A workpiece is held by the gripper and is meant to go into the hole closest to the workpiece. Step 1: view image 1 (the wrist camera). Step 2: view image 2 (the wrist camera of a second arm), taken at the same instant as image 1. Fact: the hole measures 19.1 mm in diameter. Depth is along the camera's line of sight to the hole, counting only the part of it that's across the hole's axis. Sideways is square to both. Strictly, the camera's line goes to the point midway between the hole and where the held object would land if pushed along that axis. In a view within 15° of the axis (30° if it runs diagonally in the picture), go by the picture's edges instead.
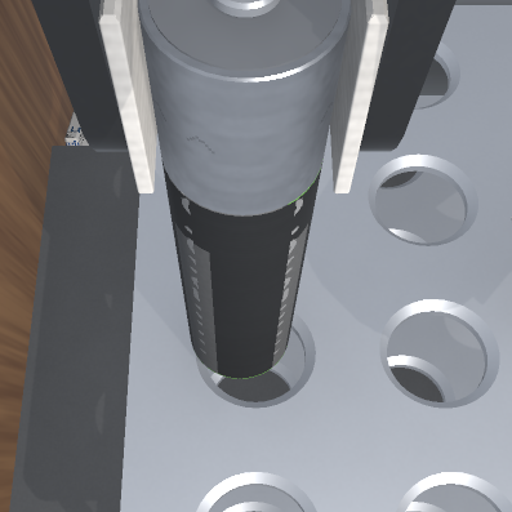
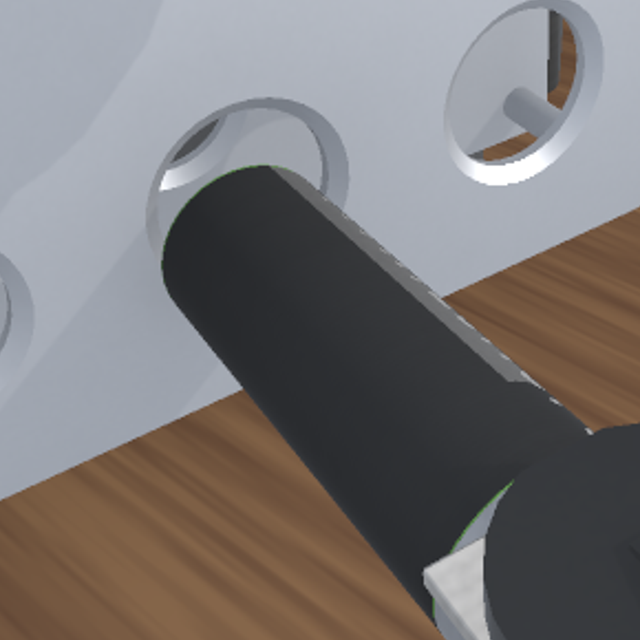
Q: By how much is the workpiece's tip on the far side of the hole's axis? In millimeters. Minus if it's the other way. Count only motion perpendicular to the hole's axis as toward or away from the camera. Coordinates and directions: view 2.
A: 2
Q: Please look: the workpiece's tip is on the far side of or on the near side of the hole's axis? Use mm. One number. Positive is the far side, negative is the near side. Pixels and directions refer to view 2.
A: 2
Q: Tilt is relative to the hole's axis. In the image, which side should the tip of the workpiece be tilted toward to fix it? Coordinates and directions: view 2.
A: Right
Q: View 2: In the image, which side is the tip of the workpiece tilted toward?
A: Left
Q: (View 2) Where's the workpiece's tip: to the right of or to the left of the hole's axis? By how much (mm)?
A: left, 4 mm
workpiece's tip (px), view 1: (239,333)
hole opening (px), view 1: (255,351)
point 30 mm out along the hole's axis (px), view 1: (260,258)
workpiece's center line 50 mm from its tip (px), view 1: (242,127)
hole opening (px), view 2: (252,201)
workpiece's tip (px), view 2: (245,245)
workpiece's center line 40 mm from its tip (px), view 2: (477,487)
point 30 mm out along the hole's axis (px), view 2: (406,365)
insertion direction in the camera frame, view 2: [-0.53, -0.53, 0.66]
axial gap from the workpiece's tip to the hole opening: 2 mm
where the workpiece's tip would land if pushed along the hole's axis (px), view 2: (235,234)
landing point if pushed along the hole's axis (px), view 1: (239,339)
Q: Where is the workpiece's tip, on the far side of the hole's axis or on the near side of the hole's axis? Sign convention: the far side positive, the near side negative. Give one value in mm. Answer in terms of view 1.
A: 2
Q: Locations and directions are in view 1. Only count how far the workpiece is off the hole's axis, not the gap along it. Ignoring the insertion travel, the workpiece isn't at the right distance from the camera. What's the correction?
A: Bring it closer to the camera.
